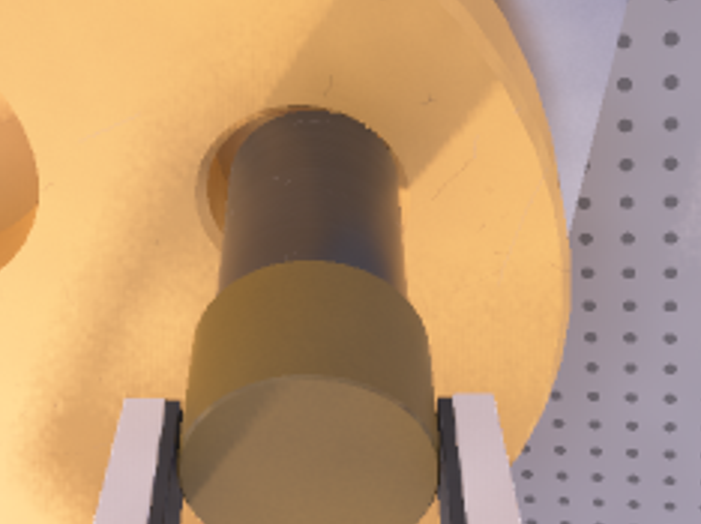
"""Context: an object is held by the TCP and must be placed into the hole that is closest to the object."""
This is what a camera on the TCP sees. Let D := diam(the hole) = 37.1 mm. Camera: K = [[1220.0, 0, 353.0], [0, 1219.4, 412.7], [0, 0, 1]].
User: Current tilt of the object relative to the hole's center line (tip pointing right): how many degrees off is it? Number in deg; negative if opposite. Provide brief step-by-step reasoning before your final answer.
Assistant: Tip at (314, 186)
50 mm back along its center line: (311, 357)
If it were straight, that would be at (296, 361)
The difference has a component of 14.7 px right
At about 6.45 px/mm, that's 14.7 / 6.45 = 2.3 mm
Its back end leans asin(2.3 / 50) = 3° that way, so its tip points left
Answer: -3
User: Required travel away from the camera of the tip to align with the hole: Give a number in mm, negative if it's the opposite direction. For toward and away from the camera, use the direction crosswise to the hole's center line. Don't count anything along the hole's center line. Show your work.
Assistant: Tip at (314, 186), hole at (302, 202)
Gap along the axis ≈ 3.0 mm
Pushed straight in, it lands at (314, 177)
Its miss has a component of 25.9 px towards the camera
Scale that way ≈ 4.52 px/mm
Offset = 25.9 / 4.52 = 5.7 mm
Answer: 5.7
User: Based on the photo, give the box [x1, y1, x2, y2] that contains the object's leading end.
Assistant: [229, 110, 398, 256]
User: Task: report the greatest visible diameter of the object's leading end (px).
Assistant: 169
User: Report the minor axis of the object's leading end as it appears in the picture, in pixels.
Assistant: 146
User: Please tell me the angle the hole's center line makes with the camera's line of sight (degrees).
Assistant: 33
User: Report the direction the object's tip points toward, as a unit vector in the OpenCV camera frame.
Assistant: [-0.02, -0.67, 0.74]
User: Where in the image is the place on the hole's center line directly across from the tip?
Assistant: (301, 211)
